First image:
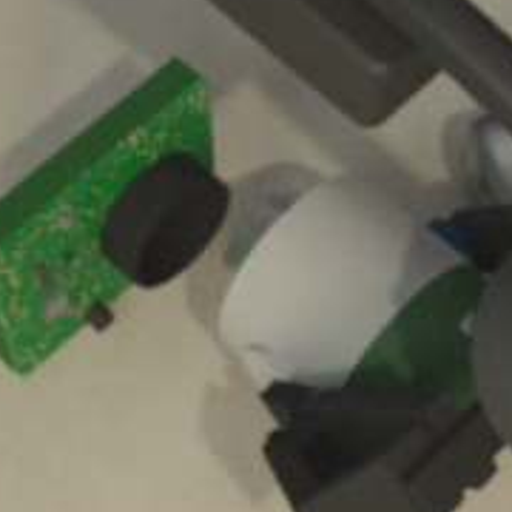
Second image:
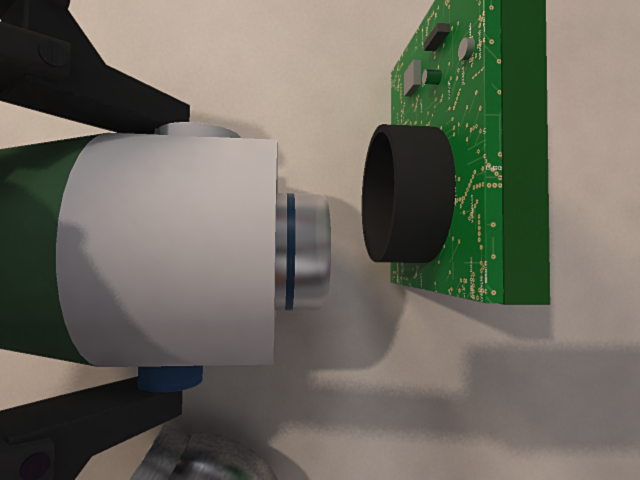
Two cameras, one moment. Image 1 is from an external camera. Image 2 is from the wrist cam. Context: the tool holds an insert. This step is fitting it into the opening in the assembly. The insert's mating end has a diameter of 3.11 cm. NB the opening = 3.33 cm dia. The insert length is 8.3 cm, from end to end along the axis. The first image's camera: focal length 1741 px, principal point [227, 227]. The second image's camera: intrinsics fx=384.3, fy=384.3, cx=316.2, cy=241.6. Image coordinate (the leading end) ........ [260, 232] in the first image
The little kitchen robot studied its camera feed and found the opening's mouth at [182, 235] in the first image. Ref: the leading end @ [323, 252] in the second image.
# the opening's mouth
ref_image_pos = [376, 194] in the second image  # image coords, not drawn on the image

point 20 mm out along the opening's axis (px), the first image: [234, 279]
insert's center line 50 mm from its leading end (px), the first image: [396, 345]
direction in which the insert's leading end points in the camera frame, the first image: [-0.71, -0.59, 0.39]
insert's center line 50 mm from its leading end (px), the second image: [131, 249]
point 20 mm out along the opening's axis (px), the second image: [303, 192]
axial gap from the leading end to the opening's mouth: 14.2 mm
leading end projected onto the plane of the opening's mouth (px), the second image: [374, 252]
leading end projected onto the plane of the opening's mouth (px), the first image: [223, 201]
